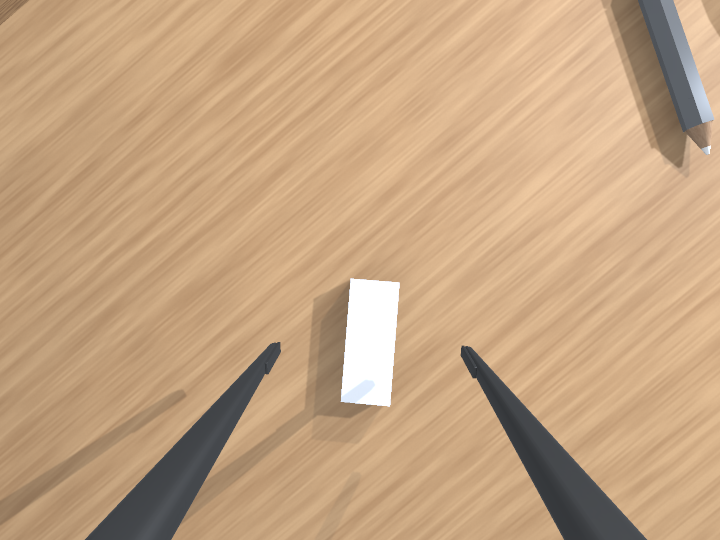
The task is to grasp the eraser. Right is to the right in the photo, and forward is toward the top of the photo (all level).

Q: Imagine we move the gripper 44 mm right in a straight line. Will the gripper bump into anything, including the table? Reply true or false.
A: false
